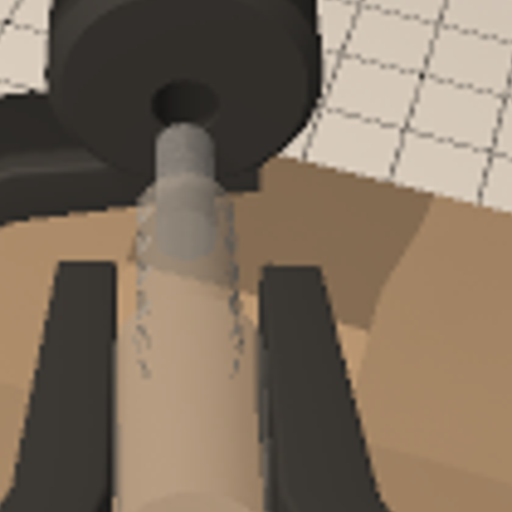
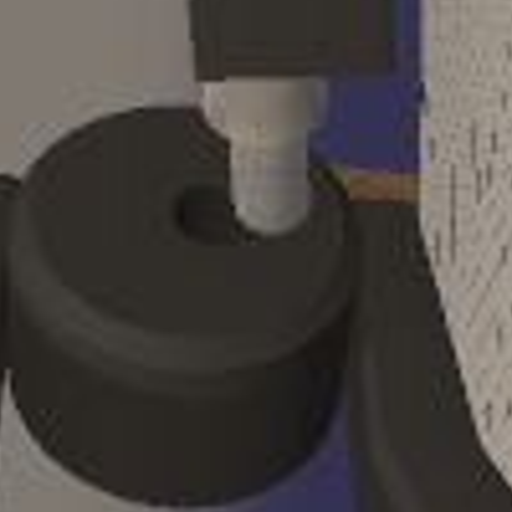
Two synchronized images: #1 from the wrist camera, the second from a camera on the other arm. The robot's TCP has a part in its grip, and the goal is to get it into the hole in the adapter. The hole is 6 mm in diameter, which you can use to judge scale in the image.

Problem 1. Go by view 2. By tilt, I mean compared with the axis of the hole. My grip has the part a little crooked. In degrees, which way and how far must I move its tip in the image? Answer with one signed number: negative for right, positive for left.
7°
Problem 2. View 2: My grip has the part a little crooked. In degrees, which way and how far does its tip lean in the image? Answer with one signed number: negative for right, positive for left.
-7°
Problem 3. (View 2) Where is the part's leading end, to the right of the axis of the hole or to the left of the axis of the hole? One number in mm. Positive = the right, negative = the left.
+4
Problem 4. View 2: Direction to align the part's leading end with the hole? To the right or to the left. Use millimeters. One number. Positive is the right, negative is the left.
-4
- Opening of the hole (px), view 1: (185, 107)
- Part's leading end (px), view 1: (183, 147)
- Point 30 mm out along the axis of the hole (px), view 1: (189, 368)
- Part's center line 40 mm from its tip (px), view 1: (192, 473)
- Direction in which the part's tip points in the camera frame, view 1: [0.04, -0.45, 0.89]
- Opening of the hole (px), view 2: (216, 212)
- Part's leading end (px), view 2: (272, 206)
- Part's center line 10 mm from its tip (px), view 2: (265, 100)
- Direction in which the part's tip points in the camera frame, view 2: [0.10, 0.83, 0.55]
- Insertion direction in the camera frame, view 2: [-0.03, 0.83, 0.56]
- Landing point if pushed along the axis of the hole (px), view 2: (270, 216)
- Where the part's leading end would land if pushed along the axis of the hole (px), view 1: (183, 139)
